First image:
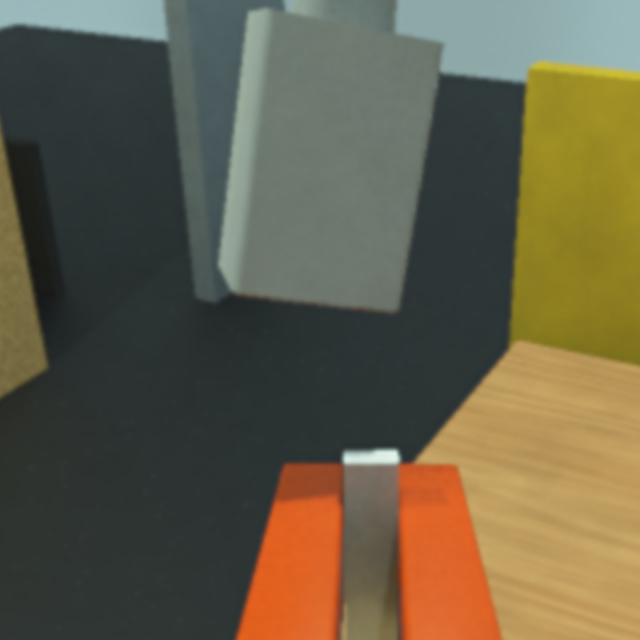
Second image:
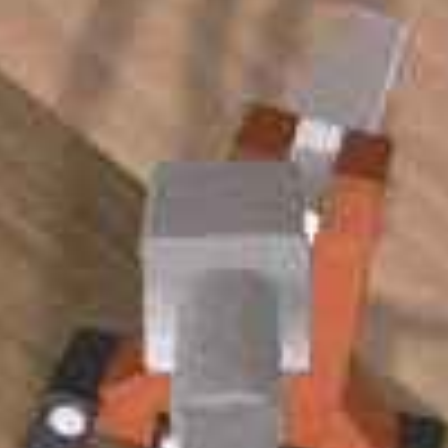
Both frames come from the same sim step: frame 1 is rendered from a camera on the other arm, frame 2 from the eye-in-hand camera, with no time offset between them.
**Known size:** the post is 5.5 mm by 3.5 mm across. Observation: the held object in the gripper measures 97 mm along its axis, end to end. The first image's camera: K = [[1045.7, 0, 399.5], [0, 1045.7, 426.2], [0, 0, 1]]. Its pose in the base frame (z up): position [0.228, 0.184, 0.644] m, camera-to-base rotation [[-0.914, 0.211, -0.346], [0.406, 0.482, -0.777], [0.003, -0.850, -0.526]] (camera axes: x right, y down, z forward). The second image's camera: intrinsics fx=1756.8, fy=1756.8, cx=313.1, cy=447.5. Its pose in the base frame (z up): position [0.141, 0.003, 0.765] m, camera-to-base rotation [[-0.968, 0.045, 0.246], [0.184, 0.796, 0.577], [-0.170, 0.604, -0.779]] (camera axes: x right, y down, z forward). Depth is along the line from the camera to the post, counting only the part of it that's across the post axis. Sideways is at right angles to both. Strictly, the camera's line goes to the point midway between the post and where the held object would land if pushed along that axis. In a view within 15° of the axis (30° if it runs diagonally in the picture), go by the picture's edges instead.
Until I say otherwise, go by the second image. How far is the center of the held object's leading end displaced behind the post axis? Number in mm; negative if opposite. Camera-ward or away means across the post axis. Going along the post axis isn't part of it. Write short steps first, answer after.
The second image: leading end at x=225, y=221, post at x=292, y=223
The first image: leading end at x=305, y=289, post at x=370, y=457
Let g be the gap along the axis, d the offset away from the second image's camera, and s the offset to the right in the second image
s ≈ -7.1 mm
In the second image it looks 2.5 mm out along the axis: 0.32 g + 0.95 d + 0.05 s = 2.5
In the first image it looks 16.7 mm out along the axis: 0.94 g - 0.33 d - 0.06 s = 16.7
Solving: g = 16.4 mm, d = -2.5 mm
=> -2.5
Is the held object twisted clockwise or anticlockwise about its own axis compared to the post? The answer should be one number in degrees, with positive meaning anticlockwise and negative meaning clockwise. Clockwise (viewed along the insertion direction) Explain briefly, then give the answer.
Across its leading end, its midline runs from x=152, y=222 to x=298, y=220
Matched to the post, that would run from x=153, y=208 to x=297, y=234
So it's rolled about 11° anticlockwise
=> 11
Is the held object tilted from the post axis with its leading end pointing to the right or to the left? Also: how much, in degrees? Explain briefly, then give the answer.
Leading end at x=225, y=221
50 mm back along its center line: x=228, y=414
If it were straight, that would be at x=136, y=396
The difference has a component of 91.6 px to the right
At about 11.83 px/mm, that's 91.6 / 11.83 = 7.7 mm
Its back end leans asin(7.7 / 50) = 9° that way, so its leading end points to the left
=> left, 9 degrees
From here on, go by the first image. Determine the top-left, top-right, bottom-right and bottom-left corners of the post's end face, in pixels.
x=343, y=451, x=397, y=451, x=399, y=462, x=343, y=463
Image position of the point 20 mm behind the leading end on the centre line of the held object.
x=335, y=80
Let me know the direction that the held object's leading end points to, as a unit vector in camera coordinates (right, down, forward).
[-0.17, 0.94, 0.30]
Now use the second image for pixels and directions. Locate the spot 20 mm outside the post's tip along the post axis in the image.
x=271, y=278
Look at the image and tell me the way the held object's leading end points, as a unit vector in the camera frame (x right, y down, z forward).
[-0.05, -0.44, 0.90]
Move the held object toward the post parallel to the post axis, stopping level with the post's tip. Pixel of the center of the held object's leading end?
x=246, y=180
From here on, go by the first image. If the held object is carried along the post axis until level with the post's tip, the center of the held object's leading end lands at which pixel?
x=308, y=445
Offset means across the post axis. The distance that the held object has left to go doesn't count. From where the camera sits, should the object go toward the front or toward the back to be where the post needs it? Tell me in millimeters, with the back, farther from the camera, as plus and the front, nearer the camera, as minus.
-3.9 mm
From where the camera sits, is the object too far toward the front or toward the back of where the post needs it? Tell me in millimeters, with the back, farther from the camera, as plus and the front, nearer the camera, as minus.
+3.9 mm
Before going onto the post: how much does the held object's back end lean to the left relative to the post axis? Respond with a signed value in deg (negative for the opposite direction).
-9
